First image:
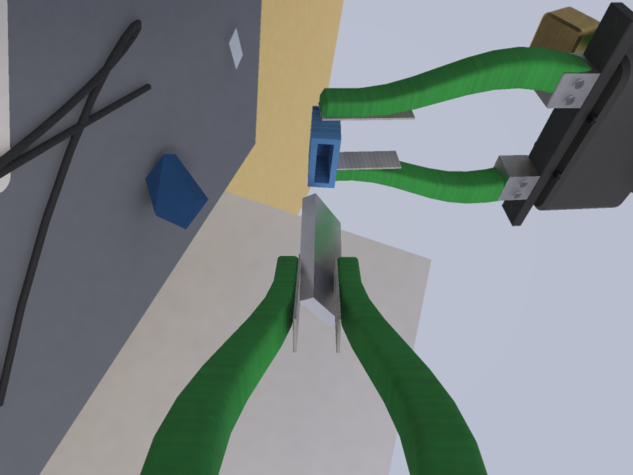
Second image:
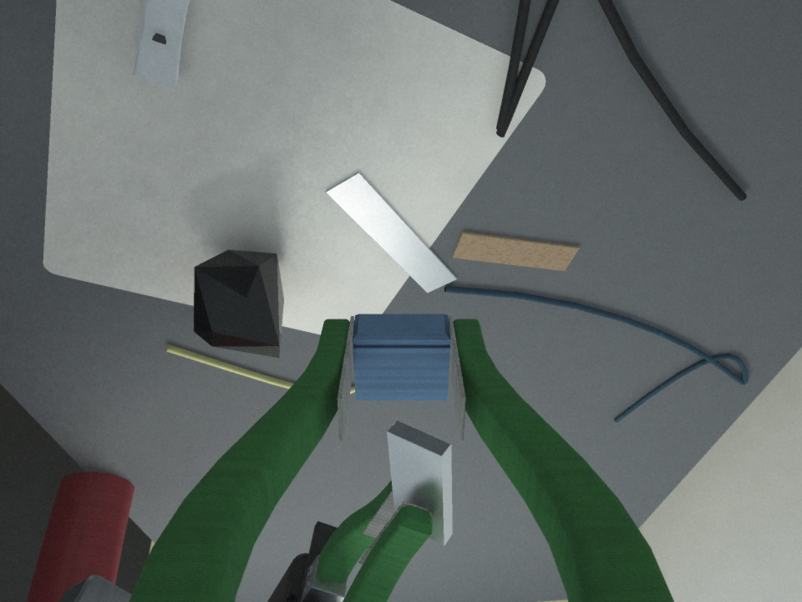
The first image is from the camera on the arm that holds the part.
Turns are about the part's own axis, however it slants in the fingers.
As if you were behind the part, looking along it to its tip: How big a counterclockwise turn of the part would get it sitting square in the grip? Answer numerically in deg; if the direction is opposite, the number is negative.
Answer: -30
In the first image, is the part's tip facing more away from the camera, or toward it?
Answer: away
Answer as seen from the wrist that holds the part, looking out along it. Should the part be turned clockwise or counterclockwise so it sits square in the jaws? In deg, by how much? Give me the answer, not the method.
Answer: clockwise, 30 degrees
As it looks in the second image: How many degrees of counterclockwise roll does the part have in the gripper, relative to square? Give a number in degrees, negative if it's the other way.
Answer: -30
